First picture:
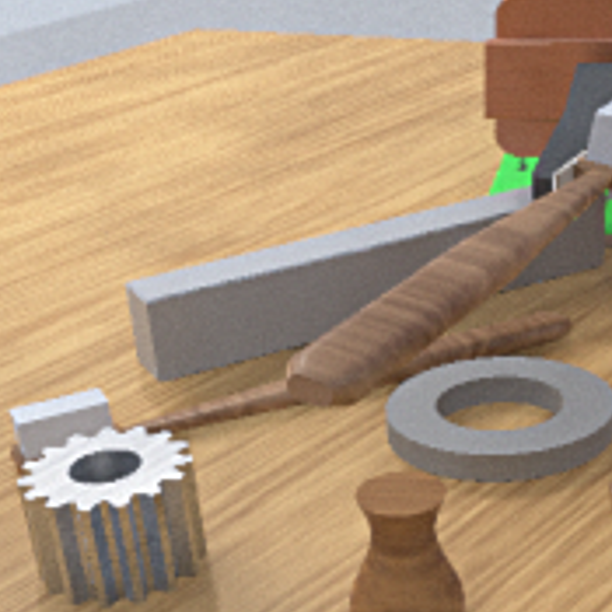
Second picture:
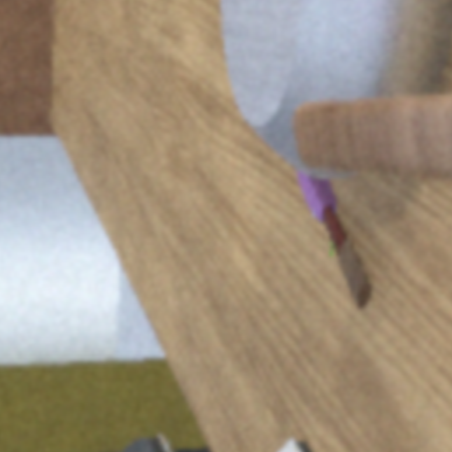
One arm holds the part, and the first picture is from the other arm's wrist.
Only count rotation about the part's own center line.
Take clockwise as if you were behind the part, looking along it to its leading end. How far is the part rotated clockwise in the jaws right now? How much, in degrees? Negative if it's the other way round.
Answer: -11
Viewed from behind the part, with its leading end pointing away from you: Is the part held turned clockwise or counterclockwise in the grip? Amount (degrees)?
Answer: 11 degrees counterclockwise
